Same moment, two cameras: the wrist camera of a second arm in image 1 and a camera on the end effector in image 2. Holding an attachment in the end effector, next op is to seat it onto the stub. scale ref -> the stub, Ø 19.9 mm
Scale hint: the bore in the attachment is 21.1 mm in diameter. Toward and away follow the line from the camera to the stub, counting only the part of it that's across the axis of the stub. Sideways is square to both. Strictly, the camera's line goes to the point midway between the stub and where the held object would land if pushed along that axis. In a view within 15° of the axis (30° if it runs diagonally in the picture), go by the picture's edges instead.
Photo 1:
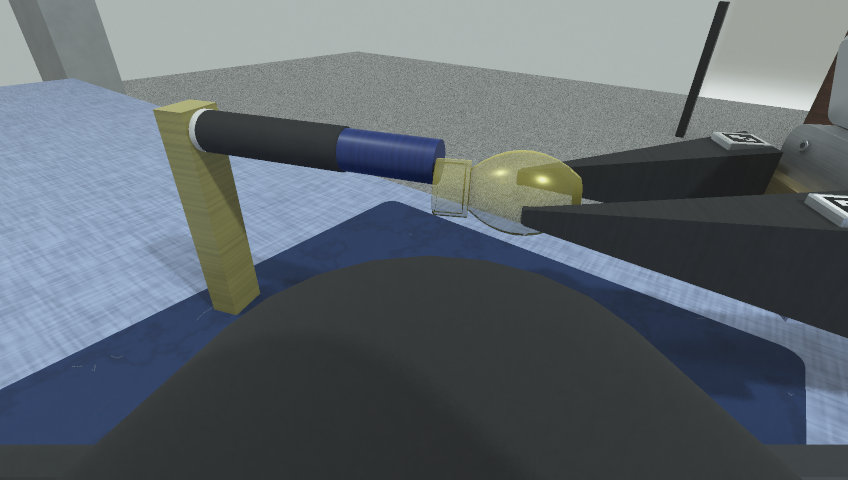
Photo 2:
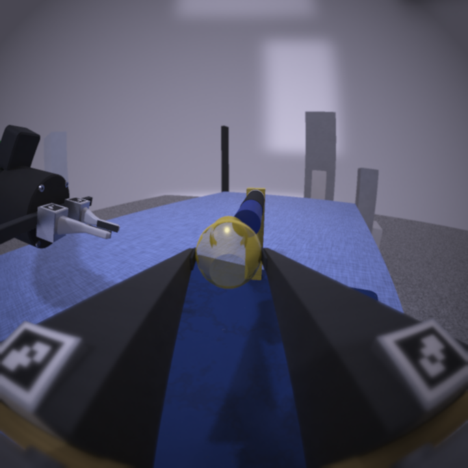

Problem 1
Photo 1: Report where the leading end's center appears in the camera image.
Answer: [435, 186]
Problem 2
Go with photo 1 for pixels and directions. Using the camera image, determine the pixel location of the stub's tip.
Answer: [439, 162]
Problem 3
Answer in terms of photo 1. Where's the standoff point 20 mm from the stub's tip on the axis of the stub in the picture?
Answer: [484, 168]
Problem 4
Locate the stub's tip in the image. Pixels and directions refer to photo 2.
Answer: [246, 223]
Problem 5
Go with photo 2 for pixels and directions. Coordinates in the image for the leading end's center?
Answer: [228, 232]
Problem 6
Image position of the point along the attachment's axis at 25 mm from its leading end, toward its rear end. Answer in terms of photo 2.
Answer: [228, 245]
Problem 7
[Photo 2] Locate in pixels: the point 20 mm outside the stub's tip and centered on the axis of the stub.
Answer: [243, 232]
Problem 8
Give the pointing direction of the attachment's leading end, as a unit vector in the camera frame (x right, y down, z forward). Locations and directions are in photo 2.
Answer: [-0.01, -0.29, 0.96]
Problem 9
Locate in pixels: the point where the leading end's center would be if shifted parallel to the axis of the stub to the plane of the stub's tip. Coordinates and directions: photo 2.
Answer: [229, 231]
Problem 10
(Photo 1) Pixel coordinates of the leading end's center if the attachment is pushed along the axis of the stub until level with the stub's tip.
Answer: [430, 186]
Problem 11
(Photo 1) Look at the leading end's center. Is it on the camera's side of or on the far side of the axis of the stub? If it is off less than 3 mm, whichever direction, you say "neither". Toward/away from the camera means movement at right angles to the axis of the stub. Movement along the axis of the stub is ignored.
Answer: camera's side
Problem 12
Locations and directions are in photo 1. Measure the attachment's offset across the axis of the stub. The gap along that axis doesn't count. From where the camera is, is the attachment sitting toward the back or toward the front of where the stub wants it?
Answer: front
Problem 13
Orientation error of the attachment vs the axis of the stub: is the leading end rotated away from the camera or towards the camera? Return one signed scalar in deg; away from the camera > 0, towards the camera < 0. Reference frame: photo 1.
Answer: -9
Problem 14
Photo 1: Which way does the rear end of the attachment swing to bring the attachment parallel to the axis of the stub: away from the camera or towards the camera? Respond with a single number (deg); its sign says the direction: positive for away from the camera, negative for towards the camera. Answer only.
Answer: -9
